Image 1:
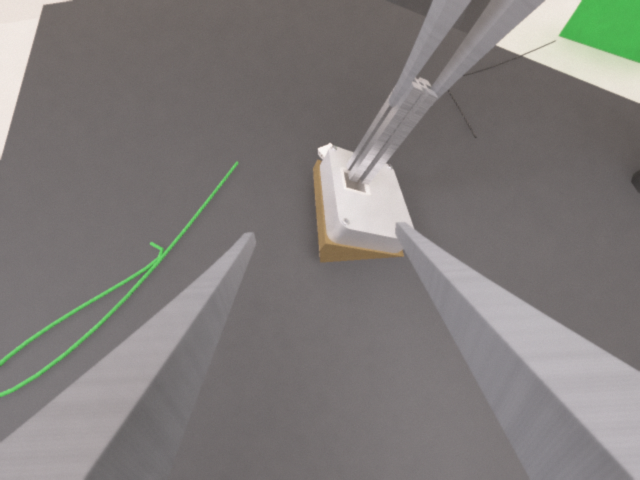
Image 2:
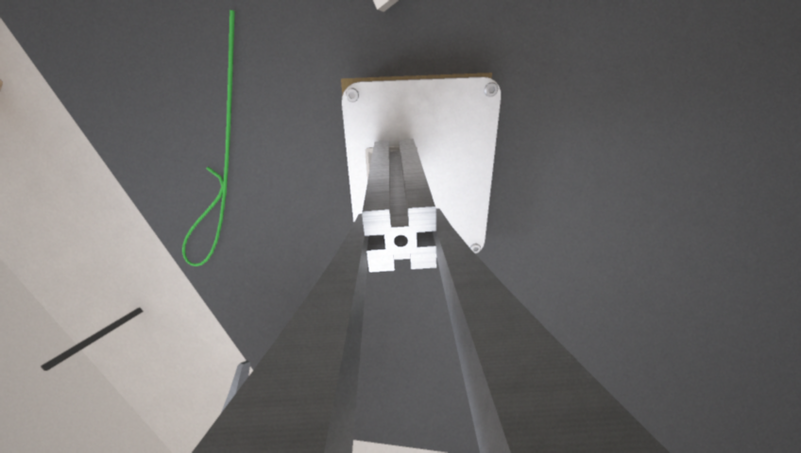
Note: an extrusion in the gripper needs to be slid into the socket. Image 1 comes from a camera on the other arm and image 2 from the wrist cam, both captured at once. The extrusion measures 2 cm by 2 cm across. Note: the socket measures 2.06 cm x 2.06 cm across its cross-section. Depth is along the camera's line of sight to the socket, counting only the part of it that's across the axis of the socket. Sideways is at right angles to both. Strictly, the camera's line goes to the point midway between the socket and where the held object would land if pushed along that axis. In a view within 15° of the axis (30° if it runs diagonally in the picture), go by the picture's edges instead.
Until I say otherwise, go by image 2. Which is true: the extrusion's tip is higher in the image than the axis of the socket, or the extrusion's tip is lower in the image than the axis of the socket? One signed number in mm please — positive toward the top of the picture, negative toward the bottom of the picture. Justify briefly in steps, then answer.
Tip at (395, 159), socket at (392, 172)
Gap along the axis ≈ 1.4 mm
Pushed straight in, it lands at (395, 158)
Its miss has a component of 14.2 px toward the top of the picture
Scale that way ≈ 1.84 px/mm
Offset = 14.2 / 1.84 = 7.7 mm
So: +7.7
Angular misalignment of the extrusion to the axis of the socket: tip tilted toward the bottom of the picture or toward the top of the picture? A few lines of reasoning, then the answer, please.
Tip at (395, 159)
50 mm back along its center line: (397, 195)
If it were straight, that would be at (401, 191)
The difference has a component of 4.5 px toward the bottom of the picture
At about 2.48 px/mm, that's 4.5 / 2.48 = 1.8 mm
Its tail end leans asin(1.8 / 50) = 2° that way, so its tip points toward the top of the picture
So: Up
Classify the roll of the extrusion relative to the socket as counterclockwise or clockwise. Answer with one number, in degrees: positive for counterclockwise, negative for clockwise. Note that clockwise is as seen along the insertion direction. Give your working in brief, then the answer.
Across its tip, its midline runs from (376, 160) to (414, 157)
Matched to the socket, that would run from (376, 160) to (414, 158)
So it's rolled about 2° counterclockwise
So: +2
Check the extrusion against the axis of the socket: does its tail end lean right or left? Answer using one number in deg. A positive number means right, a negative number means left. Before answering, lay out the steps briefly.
Tip at (395, 159)
50 mm back along its center line: (397, 195)
If it were straight, that would be at (401, 191)
The difference has a component of 3.2 px left
At about 2.62 px/mm, that's 3.2 / 2.62 = 1.2 mm
Its tail end leans asin(1.2 / 50) = 1° that way, so its tip points right
So: -1
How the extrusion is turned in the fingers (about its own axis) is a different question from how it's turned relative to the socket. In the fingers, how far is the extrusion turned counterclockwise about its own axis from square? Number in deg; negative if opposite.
0
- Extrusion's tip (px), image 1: (357, 174)
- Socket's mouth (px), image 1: (356, 181)
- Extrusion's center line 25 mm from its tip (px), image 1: (371, 153)
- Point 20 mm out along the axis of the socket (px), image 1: (368, 164)
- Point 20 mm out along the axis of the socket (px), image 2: (393, 184)
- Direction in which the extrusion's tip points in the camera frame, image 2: [-0.01, -0.47, 0.88]
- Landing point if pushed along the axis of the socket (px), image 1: (356, 175)
